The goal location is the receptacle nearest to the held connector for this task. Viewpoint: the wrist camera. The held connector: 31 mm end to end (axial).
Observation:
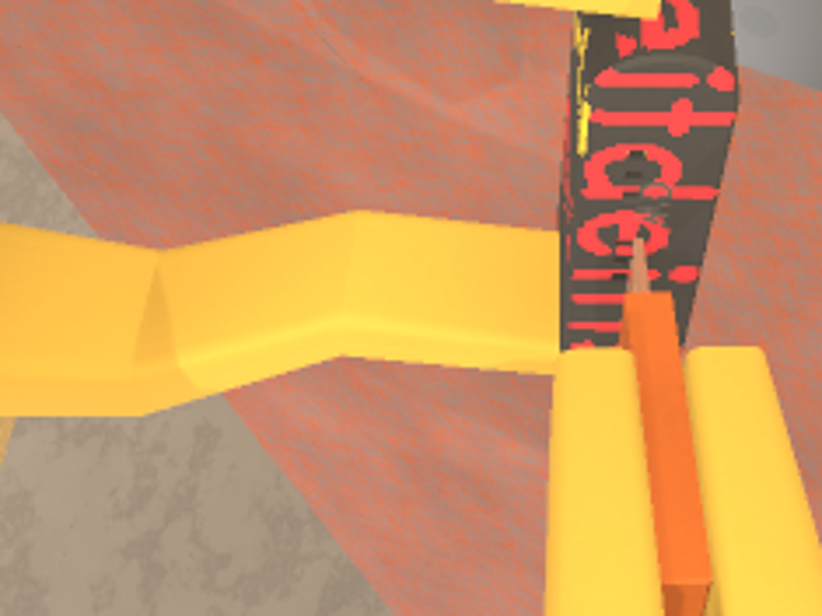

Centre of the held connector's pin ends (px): x=635, y=261
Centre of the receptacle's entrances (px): x=622, y=261
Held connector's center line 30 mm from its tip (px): x=677, y=598
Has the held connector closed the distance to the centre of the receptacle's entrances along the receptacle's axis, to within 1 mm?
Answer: Yes
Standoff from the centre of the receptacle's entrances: 1 mm
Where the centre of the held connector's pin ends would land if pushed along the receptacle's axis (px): x=634, y=255
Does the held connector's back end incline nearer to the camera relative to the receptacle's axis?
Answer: Yes
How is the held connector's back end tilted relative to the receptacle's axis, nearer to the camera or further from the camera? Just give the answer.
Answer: Nearer
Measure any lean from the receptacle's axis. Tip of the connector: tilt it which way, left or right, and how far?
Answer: 3.5° to the right
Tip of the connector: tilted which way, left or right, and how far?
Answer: 3.5° to the left
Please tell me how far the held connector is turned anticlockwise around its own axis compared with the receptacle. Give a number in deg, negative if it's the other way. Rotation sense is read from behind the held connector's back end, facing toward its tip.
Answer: 0.0
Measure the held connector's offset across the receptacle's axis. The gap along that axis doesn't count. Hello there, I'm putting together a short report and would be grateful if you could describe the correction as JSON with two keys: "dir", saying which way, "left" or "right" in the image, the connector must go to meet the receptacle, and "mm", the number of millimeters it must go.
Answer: {"dir": "left", "mm": 1}
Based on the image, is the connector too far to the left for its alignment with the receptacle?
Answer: No
